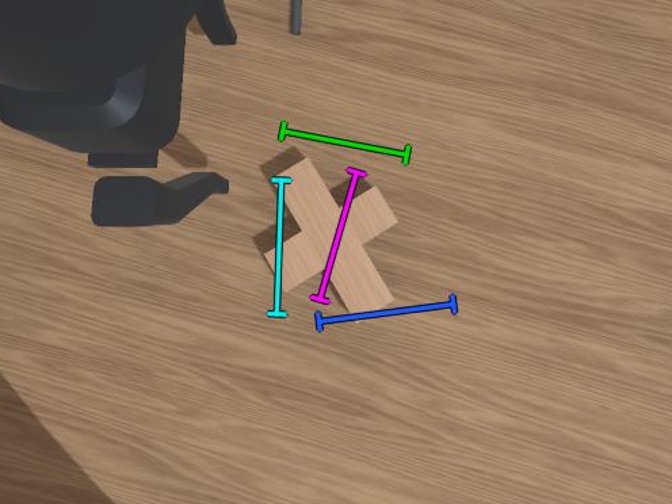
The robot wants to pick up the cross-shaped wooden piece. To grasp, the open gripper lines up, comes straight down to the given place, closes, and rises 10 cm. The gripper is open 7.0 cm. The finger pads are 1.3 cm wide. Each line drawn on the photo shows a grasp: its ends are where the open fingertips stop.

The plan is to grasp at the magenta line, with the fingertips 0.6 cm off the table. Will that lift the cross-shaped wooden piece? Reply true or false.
true
